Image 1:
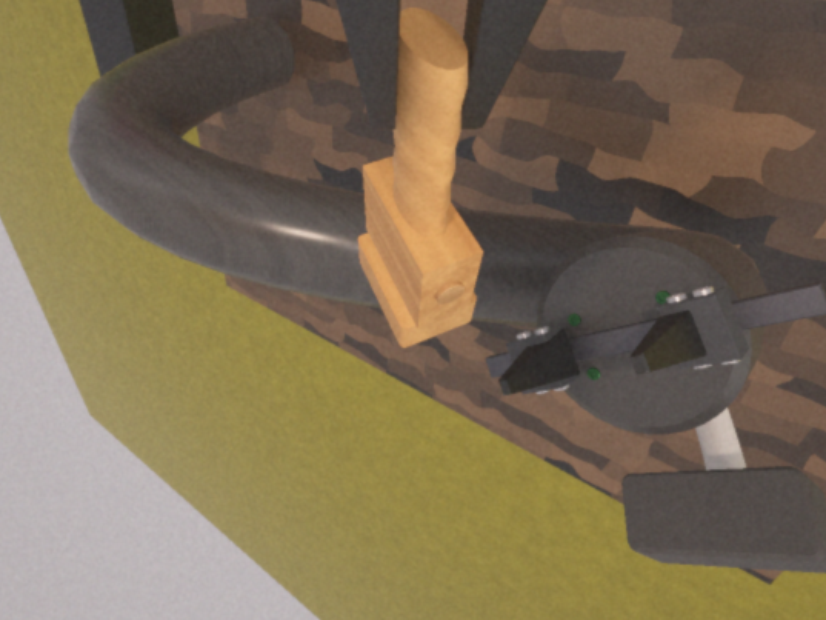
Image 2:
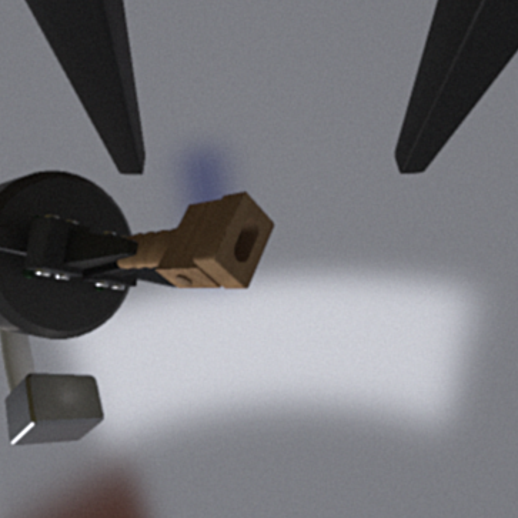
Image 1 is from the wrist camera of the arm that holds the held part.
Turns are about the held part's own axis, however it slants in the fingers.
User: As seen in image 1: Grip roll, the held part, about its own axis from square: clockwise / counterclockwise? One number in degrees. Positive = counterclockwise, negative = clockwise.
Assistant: 22
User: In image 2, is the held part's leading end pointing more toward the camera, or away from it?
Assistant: Toward
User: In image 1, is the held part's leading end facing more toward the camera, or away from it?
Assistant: Away
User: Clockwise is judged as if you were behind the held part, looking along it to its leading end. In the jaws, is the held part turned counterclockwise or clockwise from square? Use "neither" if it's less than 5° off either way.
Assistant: Counterclockwise
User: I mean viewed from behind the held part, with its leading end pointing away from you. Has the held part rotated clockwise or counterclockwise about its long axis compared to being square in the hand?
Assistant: Counterclockwise
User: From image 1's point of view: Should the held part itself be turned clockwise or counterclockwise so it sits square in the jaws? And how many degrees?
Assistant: Clockwise, 22°
